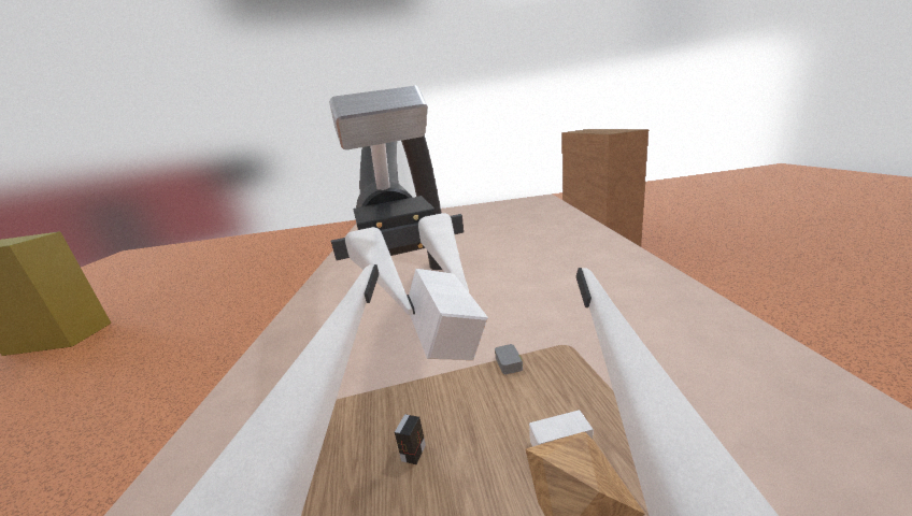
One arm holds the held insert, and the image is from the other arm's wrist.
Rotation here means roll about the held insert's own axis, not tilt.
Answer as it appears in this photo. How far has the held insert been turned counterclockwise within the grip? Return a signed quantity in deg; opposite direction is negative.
-23.0
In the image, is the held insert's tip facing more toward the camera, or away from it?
Toward
